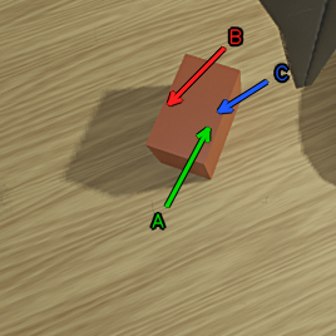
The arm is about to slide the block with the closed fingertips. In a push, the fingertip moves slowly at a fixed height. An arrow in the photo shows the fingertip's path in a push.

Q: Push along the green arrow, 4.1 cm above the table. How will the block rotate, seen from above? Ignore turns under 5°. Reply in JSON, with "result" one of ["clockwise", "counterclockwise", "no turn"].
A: {"result": "counterclockwise"}
